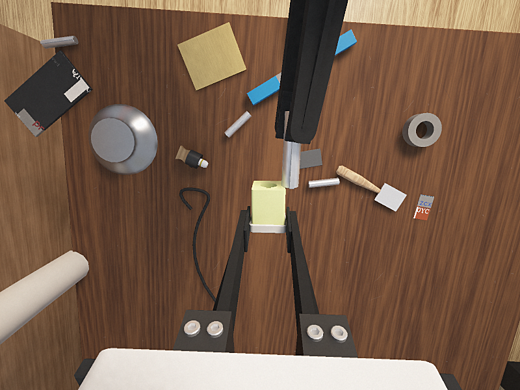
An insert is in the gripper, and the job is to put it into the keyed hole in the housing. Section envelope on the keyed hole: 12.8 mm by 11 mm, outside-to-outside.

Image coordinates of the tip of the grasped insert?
[289, 186]
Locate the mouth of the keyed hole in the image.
[268, 185]
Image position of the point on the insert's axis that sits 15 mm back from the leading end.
[291, 163]
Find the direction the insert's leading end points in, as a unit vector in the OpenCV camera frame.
[-0.02, 0.95, 0.30]
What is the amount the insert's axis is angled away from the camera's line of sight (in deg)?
75
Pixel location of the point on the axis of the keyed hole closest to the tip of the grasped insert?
[268, 184]
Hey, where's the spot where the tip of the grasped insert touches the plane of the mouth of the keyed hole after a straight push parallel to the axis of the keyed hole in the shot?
[289, 186]
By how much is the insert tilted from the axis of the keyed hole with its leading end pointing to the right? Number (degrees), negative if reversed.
-1
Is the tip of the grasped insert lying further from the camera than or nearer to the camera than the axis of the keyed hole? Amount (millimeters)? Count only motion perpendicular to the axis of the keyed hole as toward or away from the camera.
Unclear from this view: probably between 10.0 mm nearer and 1.0 mm further. A closer look or another angle would help.
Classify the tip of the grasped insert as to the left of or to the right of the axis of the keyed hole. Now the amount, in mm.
13.6 mm right
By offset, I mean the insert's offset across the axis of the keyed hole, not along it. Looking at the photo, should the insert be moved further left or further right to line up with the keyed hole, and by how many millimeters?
Further left, 13.6 mm
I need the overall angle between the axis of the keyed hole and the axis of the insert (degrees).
1
